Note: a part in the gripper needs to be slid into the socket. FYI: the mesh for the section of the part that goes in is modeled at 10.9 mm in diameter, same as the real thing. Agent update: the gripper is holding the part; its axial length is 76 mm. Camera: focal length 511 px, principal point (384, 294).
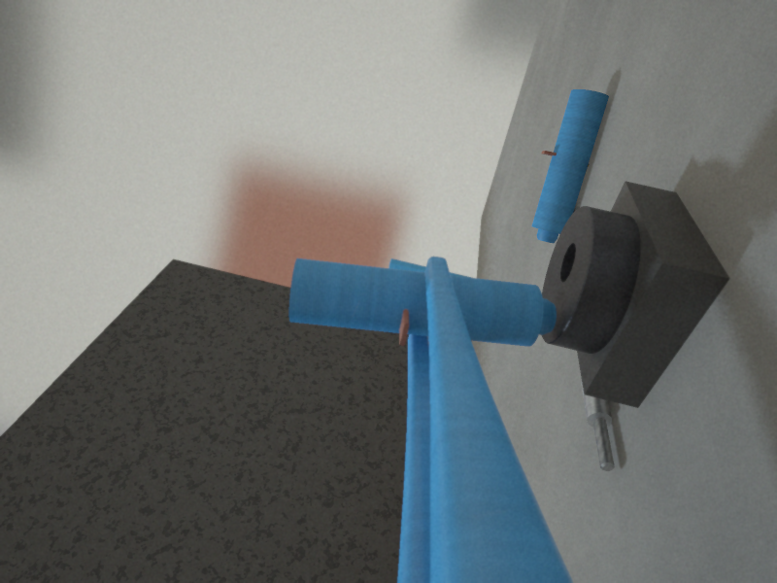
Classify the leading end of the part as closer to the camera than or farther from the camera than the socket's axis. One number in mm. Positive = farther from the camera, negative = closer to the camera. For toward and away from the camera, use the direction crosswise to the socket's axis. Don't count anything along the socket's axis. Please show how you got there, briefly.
Tip at (550, 317), socket at (567, 262)
Gap along the axis ≈ 1.8 mm
Pushed straight in, it lands at (556, 319)
Its miss has a component of 3.2 px closer to the camera
Scale that way ≈ 0.93 px/mm
Offset = 3.2 / 0.93 = 3.4 mm
=> -3.4
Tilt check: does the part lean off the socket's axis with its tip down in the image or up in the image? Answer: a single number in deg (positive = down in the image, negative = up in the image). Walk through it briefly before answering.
Tip at (550, 317)
50 mm back along its center line: (384, 299)
If it were straight, that would be at (387, 278)
The difference has a component of 19.4 px down in the image
At about 3.35 px/mm, that's 19.4 / 3.35 = 5.8 mm
Its tail end leans asin(5.8 / 50) = 7° that way, so its tip points up in the image
=> -7
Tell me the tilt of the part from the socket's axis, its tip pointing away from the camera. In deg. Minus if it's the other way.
8
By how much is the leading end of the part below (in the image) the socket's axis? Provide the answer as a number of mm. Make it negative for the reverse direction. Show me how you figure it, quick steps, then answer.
Tip at (550, 317), socket at (567, 262)
Gap along the axis ≈ 1.8 mm
Pushed straight in, it lands at (556, 319)
Its miss has a component of 57.6 px down in the image
Scale that way ≈ 3.35 px/mm
Offset = 57.6 / 3.35 = 17.2 mm
=> 17.2
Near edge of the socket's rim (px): (573, 262)
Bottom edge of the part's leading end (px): (548, 332)
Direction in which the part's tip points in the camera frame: [0.99, 0.11, 0.07]
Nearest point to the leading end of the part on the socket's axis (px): (562, 261)
